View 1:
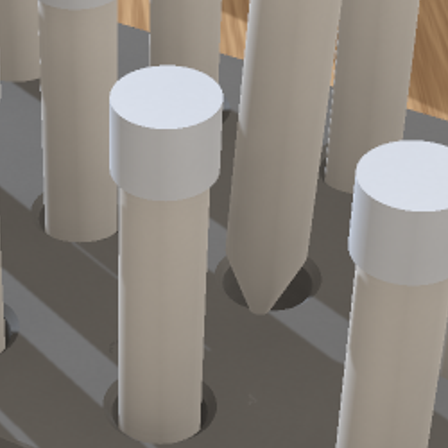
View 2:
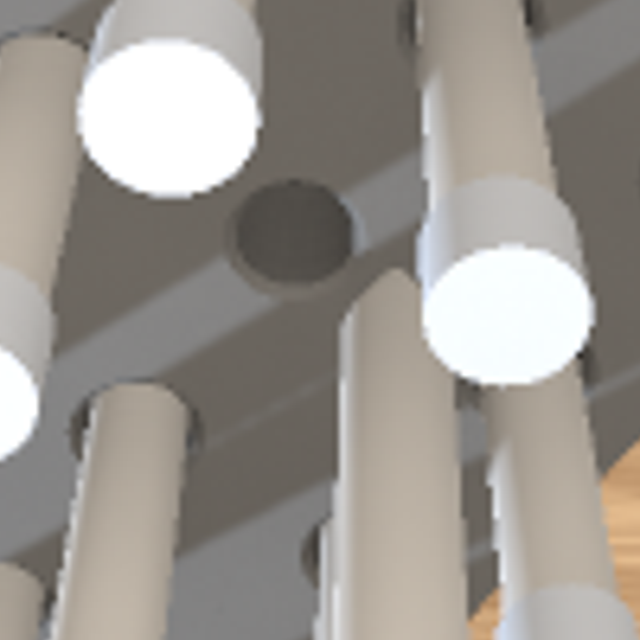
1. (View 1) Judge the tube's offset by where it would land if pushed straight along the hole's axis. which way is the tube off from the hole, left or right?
left
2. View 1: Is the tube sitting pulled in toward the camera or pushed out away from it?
Pulled in toward the camera, 11 mm.
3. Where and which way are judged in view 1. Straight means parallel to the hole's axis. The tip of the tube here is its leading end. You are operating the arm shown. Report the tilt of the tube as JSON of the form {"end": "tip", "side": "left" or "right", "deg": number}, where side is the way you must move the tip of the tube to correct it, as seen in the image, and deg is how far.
{"end": "tip", "side": "right", "deg": 2.2}
